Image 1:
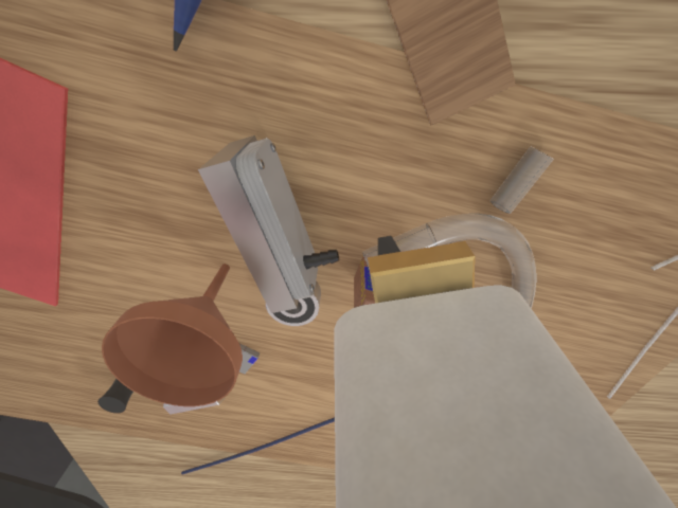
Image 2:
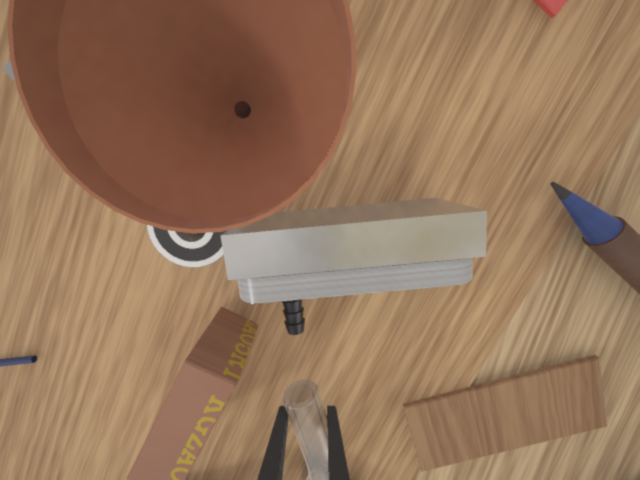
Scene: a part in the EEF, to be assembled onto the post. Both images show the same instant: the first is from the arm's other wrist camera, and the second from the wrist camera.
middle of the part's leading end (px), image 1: (367, 263)
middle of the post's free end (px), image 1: (337, 255)
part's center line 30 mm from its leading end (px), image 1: (426, 237)
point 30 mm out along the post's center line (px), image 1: (394, 242)
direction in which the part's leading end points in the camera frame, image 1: [-0.91, 0.40, 0.13]
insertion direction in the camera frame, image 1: [-0.96, 0.21, 0.18]
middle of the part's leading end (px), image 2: (300, 393)
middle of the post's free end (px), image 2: (295, 331)
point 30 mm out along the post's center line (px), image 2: (304, 400)
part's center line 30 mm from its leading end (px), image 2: (320, 452)
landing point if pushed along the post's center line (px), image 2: (295, 352)
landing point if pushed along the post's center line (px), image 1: (336, 270)
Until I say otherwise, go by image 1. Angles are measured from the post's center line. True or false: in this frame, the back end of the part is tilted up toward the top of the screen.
True
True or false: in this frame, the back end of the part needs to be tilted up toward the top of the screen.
False
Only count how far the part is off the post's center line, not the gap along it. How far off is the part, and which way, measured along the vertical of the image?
7 mm toward the bottom
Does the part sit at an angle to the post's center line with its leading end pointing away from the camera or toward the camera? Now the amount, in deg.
toward, 2.4°
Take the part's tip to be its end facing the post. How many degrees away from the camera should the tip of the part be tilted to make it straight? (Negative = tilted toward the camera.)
2.4°
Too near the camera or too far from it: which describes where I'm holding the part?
Too near the camera.
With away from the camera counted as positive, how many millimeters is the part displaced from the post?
-13 mm
